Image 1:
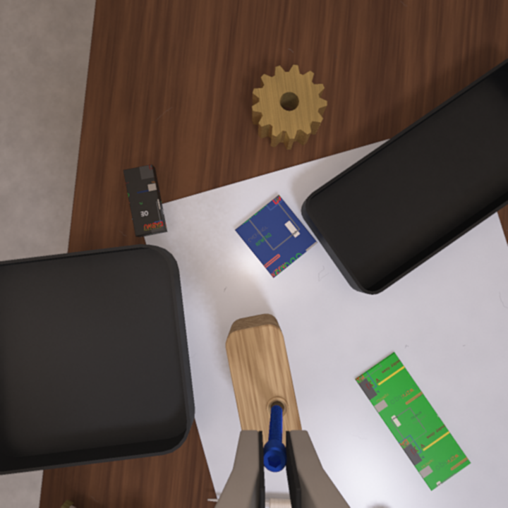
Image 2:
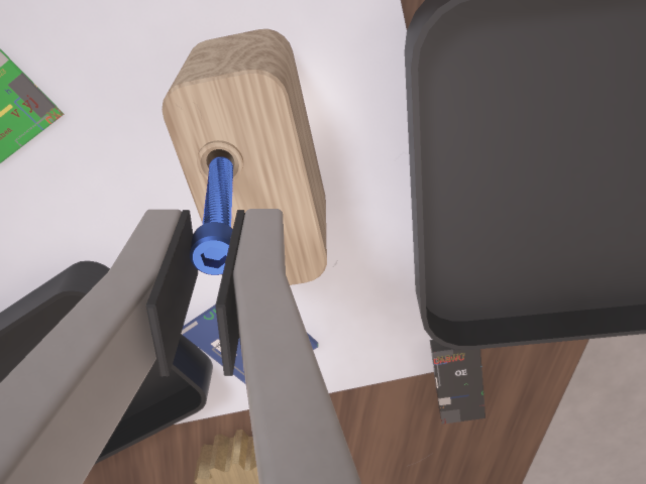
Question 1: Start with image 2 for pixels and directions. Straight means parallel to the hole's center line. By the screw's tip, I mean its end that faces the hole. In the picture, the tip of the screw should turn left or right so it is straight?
right
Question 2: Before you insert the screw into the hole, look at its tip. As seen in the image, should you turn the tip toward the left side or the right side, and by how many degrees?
The right side, 5 degrees
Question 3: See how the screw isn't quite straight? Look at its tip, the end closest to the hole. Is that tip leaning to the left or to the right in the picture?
Left
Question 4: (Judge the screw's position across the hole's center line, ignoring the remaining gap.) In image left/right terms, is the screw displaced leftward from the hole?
No
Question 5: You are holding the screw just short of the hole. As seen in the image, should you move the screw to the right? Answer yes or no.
No
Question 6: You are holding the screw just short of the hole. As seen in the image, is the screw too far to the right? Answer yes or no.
Yes
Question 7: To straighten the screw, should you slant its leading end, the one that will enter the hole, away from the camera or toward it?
toward
